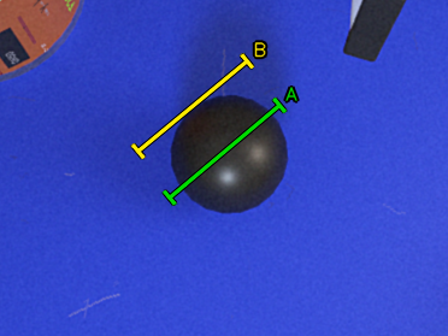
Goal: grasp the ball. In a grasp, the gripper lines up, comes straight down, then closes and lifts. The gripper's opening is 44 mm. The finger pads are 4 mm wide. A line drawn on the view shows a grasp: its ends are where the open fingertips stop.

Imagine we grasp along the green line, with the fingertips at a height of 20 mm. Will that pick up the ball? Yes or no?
Yes
